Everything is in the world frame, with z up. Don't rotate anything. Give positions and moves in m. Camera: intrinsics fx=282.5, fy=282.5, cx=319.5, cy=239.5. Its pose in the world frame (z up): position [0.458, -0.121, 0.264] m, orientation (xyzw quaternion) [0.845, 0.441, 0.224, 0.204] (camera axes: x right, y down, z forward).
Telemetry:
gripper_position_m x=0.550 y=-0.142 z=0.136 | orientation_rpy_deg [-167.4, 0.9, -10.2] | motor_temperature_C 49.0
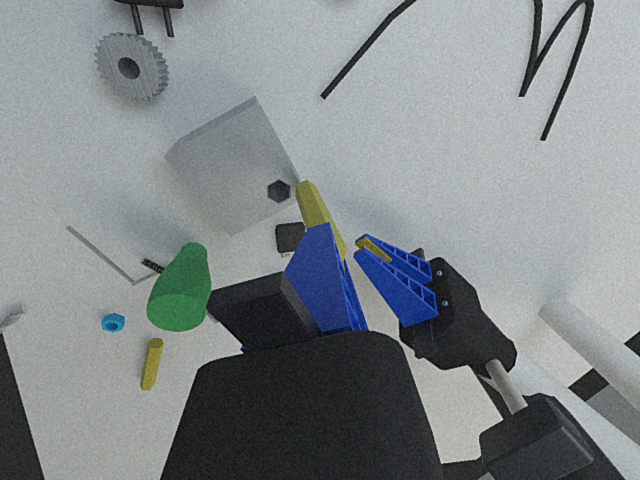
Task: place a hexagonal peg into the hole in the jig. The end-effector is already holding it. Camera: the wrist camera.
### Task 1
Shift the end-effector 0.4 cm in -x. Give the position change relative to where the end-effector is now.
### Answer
x=-0.004 y=0.000 z=0.000

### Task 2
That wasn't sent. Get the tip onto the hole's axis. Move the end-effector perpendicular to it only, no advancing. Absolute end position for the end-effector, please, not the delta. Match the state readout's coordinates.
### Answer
x=0.543 y=-0.162 z=0.136
